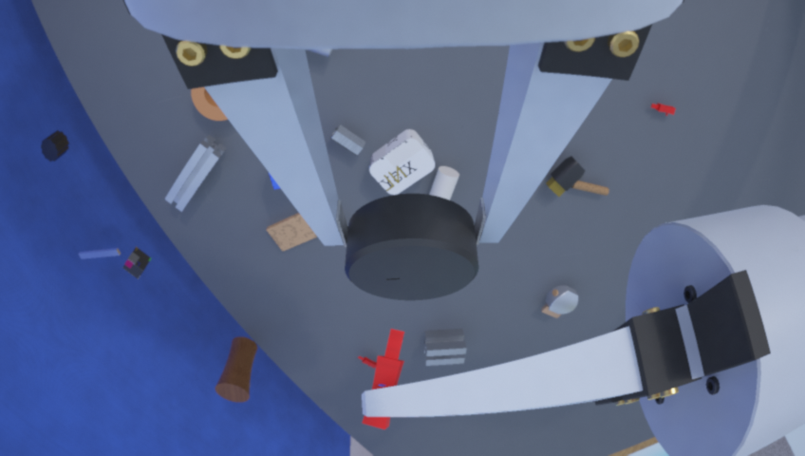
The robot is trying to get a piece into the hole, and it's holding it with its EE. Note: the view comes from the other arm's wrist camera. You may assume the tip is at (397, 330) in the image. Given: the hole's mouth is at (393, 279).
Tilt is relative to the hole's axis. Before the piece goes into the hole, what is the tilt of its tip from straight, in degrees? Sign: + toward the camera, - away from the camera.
+17°
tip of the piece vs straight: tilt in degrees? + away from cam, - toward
-17°
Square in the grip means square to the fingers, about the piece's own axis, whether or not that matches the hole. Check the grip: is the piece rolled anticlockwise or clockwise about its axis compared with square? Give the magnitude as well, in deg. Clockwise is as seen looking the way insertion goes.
Hard to tell from this view: somewhere between 20° clockwise and 14° anticlockwise. A closer look or another angle would help.
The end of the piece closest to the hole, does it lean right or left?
It leans right.
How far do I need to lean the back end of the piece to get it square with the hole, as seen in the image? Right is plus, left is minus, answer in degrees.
12°
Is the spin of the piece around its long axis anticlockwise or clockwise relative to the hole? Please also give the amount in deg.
Can't tell exactly from this view: probably between 27° clockwise and 7° anticlockwise. A closer look or another angle would help.
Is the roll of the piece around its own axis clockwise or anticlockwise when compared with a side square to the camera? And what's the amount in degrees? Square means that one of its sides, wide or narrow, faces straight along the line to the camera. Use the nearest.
Can't tell exactly from this view: probably between 6° anticlockwise and 40° anticlockwise. A closer look or another angle would help.
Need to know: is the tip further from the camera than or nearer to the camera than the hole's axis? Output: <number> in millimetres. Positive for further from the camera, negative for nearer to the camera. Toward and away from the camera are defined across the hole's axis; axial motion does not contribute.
-0.8
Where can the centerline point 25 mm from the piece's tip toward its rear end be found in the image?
(378, 413)
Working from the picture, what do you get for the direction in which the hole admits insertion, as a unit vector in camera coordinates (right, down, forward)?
[0.00, -0.84, 0.54]
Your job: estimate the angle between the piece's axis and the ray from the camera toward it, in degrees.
90°
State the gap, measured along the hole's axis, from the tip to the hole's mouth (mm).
16.5 mm
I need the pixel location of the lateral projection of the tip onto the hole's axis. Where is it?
(392, 331)
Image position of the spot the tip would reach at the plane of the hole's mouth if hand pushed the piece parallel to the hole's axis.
(398, 278)
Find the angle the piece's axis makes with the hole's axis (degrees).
21°
